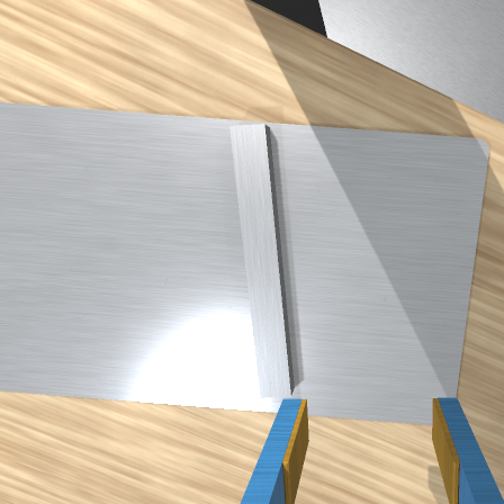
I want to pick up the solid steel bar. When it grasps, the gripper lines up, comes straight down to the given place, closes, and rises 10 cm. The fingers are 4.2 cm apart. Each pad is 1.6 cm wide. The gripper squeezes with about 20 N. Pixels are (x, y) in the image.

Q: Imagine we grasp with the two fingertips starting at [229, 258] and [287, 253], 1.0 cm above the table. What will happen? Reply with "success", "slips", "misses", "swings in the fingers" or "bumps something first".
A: success
